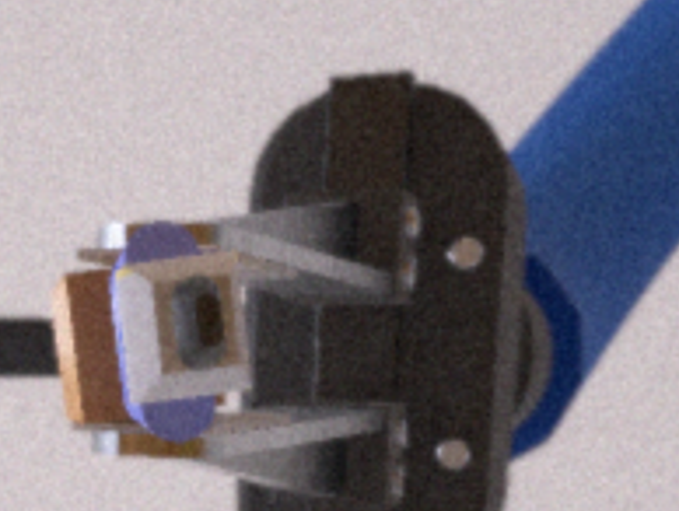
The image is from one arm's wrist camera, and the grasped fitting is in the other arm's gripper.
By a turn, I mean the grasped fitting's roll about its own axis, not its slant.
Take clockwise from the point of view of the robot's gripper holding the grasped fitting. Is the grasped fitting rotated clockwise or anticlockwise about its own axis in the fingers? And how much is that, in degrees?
Clockwise, 8°
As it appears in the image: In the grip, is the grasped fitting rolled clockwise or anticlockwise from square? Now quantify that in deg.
Anticlockwise, 8°
